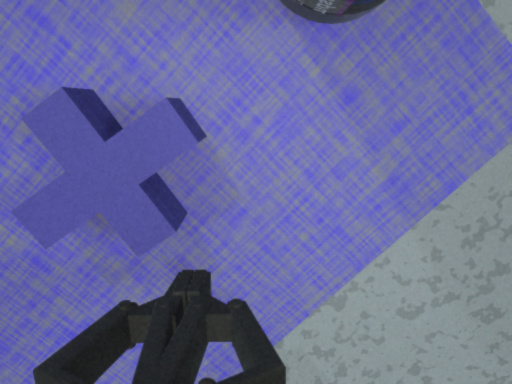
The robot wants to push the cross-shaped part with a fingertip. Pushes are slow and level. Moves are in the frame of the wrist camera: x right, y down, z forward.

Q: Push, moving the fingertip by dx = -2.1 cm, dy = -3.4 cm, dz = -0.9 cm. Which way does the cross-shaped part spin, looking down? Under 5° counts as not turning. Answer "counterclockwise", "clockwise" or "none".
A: none
